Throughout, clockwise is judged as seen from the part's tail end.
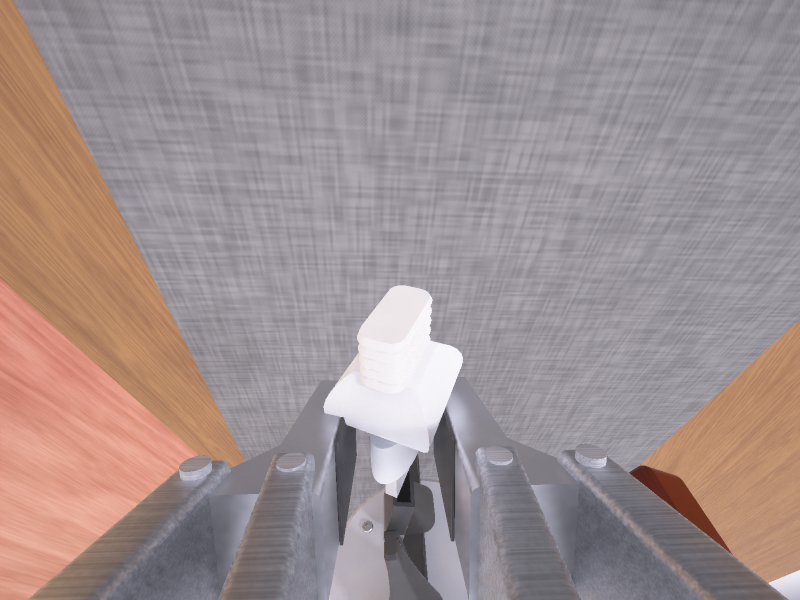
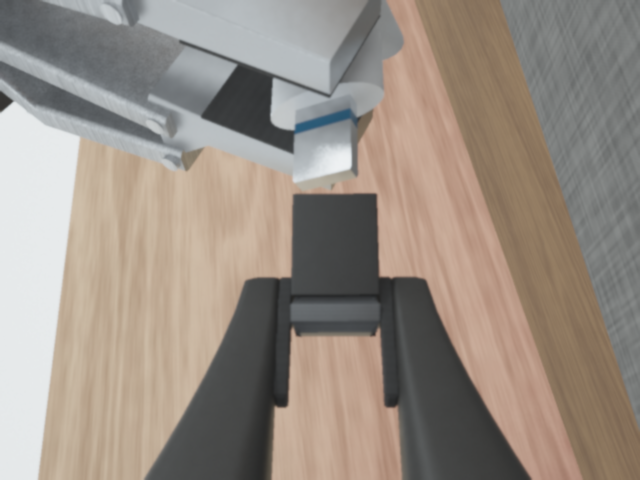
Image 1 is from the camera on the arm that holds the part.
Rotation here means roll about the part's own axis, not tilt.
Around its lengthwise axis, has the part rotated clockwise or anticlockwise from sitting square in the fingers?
Clockwise
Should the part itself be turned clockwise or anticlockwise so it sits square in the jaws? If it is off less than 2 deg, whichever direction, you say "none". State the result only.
Anticlockwise
